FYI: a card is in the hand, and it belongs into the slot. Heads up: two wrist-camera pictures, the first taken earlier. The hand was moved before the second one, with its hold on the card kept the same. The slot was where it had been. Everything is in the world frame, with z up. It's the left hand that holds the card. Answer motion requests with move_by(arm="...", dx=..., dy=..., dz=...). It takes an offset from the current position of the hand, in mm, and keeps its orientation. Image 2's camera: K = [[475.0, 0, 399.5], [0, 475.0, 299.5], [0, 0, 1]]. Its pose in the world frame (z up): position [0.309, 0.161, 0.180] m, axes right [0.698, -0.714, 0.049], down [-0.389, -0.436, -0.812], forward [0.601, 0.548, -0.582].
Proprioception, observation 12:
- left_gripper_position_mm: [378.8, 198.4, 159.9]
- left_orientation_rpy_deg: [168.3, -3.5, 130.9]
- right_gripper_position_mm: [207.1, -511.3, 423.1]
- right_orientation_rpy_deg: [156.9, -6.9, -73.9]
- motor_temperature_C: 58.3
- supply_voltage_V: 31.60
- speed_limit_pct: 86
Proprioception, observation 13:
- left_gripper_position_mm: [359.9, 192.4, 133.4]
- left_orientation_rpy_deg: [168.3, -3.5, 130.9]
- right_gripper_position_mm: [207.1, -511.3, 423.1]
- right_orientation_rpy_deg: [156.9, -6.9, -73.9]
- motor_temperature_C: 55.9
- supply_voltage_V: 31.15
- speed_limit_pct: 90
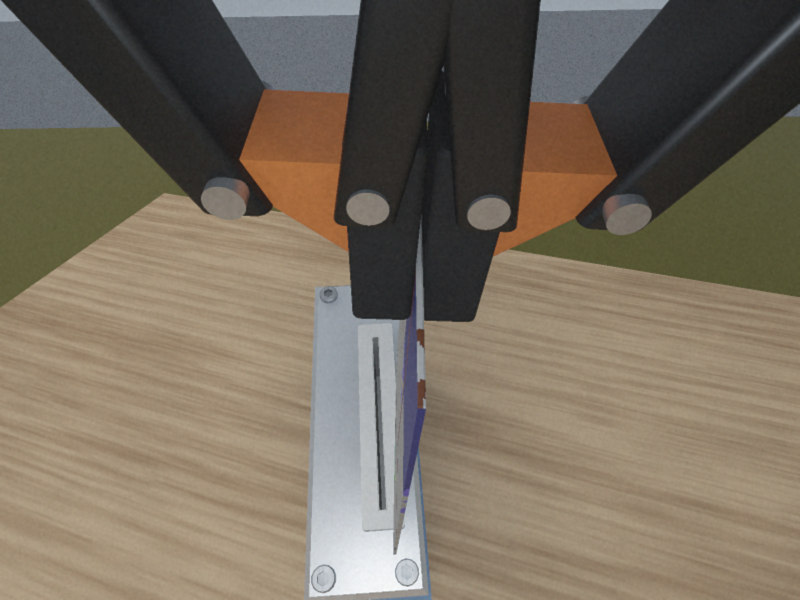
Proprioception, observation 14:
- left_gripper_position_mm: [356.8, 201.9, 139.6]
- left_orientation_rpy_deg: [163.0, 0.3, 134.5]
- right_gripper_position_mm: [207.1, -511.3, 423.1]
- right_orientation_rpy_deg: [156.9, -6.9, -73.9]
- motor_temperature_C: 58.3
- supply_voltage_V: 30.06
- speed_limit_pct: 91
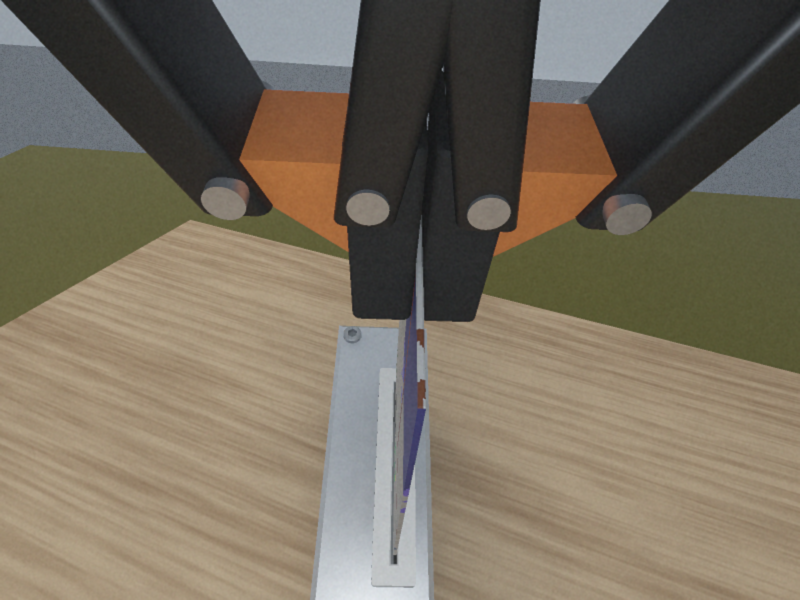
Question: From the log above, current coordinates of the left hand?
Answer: [356.8, 201.9, 139.6]

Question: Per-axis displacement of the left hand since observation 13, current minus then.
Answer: [-3.1, 9.5, 6.2]

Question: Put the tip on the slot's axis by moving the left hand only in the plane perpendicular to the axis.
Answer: move_by(arm="left", dx=0.5, dy=0.1, dz=0.1)
